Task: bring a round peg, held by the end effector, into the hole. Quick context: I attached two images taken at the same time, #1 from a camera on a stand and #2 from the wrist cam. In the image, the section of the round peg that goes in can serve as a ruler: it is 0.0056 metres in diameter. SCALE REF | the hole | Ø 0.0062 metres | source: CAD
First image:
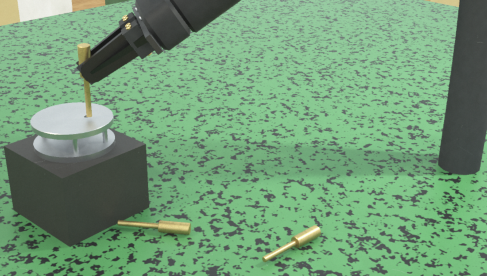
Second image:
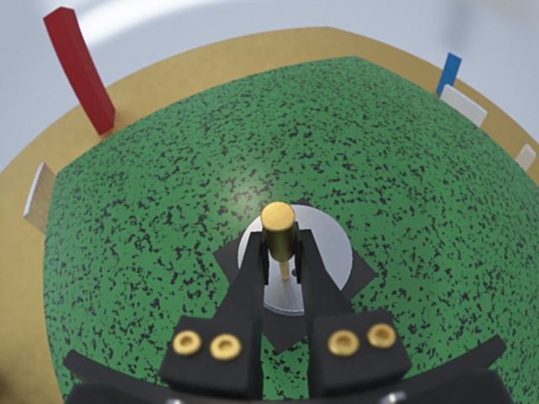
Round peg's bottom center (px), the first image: [89, 116]
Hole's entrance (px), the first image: [86, 116]
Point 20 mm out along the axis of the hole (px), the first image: [85, 97]
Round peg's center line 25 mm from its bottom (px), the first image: [87, 93]
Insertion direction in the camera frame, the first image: [-0.01, 0.91, 0.42]
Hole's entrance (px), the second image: [296, 272]
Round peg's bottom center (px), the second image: [285, 275]
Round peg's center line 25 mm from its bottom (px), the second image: [283, 262]
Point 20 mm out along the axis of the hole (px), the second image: [298, 262]
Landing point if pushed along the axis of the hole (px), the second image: [285, 276]
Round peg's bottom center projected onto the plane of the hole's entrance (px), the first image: [89, 118]
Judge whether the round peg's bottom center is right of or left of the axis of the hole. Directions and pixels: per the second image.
Left
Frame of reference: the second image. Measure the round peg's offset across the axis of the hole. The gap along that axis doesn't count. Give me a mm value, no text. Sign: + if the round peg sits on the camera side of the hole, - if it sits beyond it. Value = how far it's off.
3
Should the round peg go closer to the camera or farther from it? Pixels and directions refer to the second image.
Farther
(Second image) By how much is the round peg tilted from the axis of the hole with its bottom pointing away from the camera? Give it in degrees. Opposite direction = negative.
+0.9
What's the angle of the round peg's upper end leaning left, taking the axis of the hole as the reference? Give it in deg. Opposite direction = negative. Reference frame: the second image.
+2.0
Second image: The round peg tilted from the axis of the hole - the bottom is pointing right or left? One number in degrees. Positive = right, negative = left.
+2.0
